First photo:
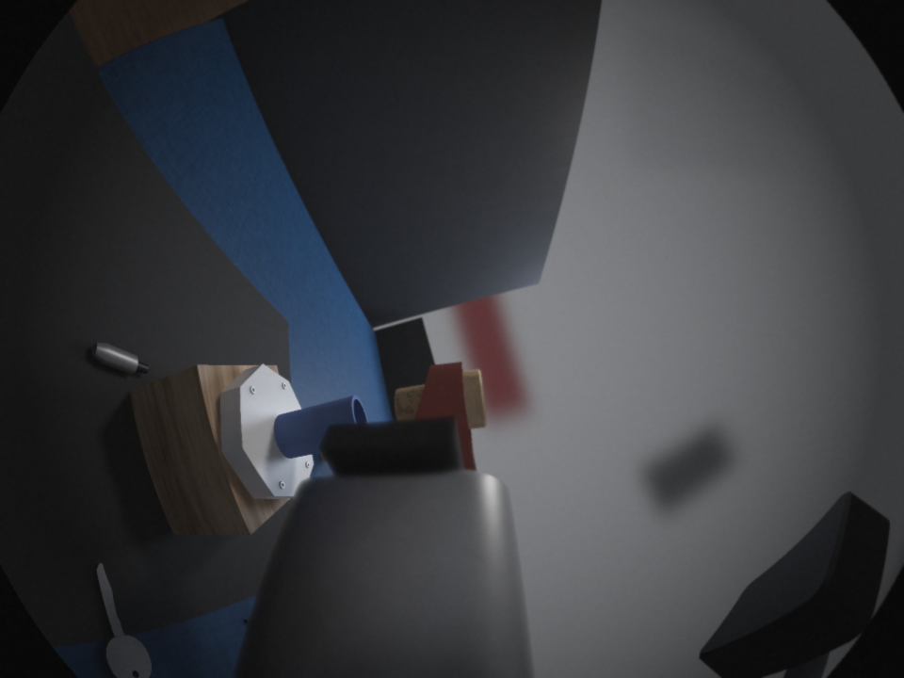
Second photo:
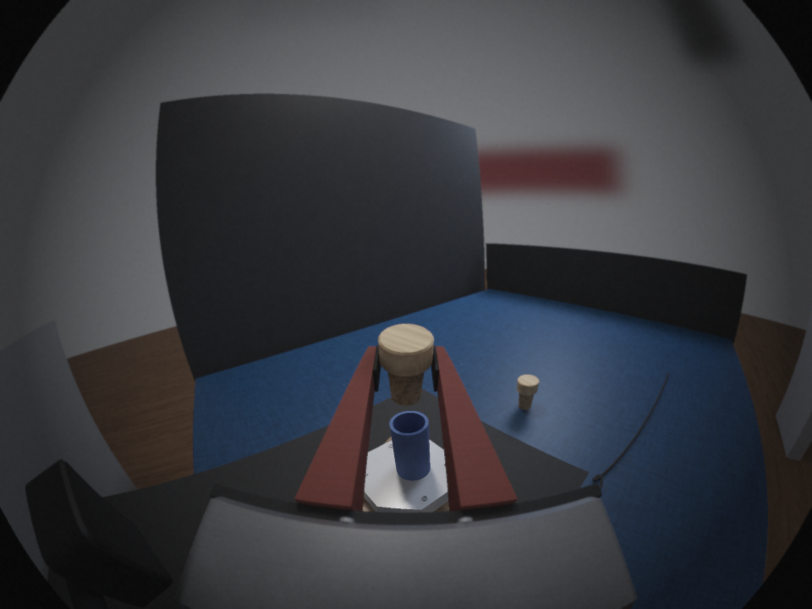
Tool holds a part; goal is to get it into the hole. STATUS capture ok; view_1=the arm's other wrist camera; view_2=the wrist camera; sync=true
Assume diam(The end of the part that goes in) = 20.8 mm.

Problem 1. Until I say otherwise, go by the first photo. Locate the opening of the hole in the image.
(361, 418)

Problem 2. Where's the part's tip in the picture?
(399, 406)

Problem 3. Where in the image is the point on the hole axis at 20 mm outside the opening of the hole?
(397, 409)

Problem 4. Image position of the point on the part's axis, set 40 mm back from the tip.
(478, 398)

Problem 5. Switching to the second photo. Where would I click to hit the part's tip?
(406, 395)

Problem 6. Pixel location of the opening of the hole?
(408, 422)

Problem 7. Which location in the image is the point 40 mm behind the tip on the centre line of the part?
(406, 341)

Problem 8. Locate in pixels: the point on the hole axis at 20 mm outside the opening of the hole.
(406, 397)

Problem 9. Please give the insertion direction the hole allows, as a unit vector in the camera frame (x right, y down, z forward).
[0.08, 0.96, 0.27]

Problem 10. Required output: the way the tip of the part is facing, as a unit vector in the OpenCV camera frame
[0.00, 0.89, 0.45]

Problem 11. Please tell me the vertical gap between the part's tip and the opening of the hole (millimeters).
20.9 mm

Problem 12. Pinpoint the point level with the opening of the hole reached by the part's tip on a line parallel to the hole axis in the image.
(408, 421)

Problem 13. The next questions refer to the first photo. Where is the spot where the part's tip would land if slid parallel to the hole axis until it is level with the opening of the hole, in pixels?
(361, 416)

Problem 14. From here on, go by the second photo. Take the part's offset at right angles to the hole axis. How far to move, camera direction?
1.4 mm toward the camera.

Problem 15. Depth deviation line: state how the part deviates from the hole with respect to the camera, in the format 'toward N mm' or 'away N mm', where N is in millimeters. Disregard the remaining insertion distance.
away 1.4 mm

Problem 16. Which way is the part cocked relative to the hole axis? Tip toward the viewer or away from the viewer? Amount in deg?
Away, 11°

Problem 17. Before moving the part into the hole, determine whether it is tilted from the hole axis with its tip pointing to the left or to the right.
Left

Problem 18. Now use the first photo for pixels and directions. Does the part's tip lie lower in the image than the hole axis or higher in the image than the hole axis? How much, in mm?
Higher, 1.1 mm

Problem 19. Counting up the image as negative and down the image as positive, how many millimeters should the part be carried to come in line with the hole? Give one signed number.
+1.1 mm
